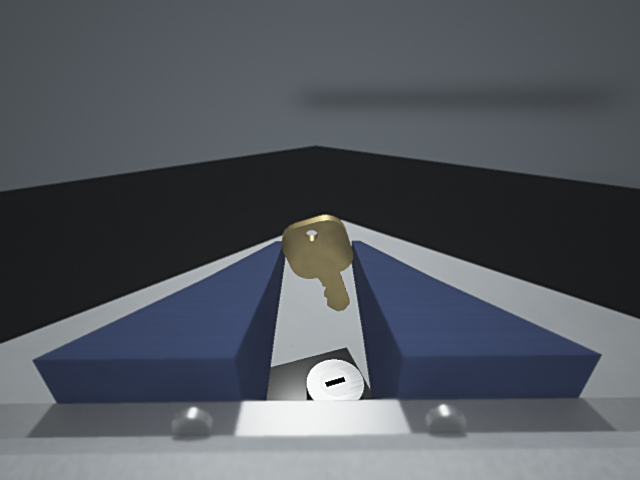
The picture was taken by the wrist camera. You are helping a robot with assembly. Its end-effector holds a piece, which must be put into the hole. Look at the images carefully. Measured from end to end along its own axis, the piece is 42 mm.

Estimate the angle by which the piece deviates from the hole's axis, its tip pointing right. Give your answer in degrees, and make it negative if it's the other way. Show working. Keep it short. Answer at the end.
Tip at [340, 308]
30 mm back along its center line: [318, 250]
If it were straight, that would be at [343, 240]
The difference has a component of 24.1 px left
At about 2.86 px/mm, that's 24.1 / 2.86 = 8.4 mm
Its top leans asin(8.4 / 30) = 16° that way, so its tip points right
So: 16
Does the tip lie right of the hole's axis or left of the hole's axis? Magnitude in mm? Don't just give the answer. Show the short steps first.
Tip at [340, 308], hole at [335, 381]
Gap along the axis ≈ 45.1 mm
Pushed straight in, it lands at [338, 387]
Its miss has a component of 3.1 px right
Scale that way ≈ 2.15 px/mm
Offset = 3.1 / 2.15 = 1.4 mm
So: right, 1.4 mm
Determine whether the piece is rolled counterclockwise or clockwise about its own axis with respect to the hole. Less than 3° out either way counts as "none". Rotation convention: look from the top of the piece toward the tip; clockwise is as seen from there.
clockwise
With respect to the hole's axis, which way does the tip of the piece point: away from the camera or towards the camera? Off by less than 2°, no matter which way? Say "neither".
away
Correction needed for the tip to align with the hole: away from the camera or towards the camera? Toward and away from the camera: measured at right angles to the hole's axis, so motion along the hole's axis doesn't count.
away
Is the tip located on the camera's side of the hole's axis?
yes
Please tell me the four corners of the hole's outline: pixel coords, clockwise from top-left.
[324, 382], [343, 376], [346, 381], [326, 387]
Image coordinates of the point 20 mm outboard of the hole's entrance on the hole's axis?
[336, 350]
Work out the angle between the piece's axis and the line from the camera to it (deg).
44°
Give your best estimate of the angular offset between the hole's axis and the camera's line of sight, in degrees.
39°
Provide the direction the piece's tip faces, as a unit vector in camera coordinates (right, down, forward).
[0.30, 0.79, 0.53]
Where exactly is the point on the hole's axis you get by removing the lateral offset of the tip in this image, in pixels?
[337, 304]
